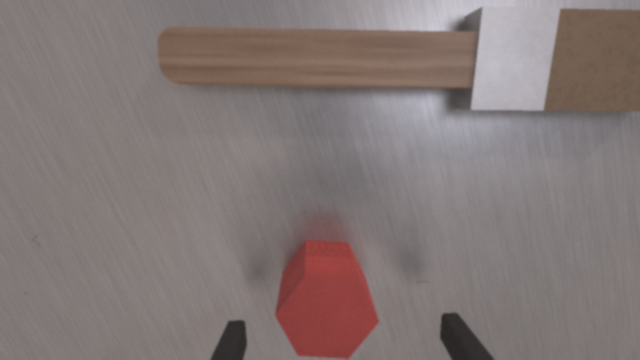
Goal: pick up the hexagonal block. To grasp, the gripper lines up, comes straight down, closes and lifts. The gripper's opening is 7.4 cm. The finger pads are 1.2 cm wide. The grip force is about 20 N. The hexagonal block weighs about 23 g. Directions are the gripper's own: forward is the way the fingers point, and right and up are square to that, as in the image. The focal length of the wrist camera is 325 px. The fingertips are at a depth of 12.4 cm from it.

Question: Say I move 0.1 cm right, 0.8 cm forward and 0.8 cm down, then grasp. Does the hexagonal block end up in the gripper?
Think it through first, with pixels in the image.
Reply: Open fingertips: [254, 337] and [434, 330]
Their height above the table: 1.3 cm
Way in: clear.
The fingers overlap it by 1.7 cm from their tips.
They only catch its edge, so the first finger pushes it aside.
Answer: No.

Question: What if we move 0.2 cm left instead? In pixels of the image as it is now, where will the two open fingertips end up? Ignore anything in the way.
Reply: [241, 333] and [435, 327]

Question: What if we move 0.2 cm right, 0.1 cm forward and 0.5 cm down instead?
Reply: [251, 342] and [442, 336]

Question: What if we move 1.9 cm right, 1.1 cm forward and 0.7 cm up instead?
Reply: [297, 298] and [477, 292]
